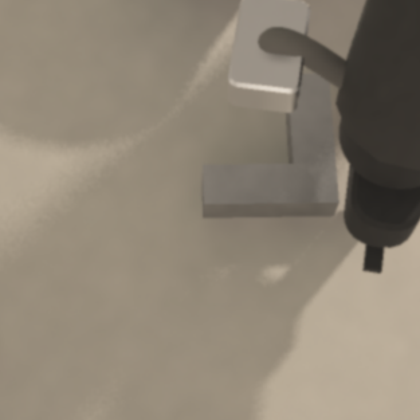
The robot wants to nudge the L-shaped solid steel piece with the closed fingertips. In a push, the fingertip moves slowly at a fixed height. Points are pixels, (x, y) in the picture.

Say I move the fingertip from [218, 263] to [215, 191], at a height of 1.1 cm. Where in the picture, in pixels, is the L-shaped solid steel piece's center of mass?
[286, 162]

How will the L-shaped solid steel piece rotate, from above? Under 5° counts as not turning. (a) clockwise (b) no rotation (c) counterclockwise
a
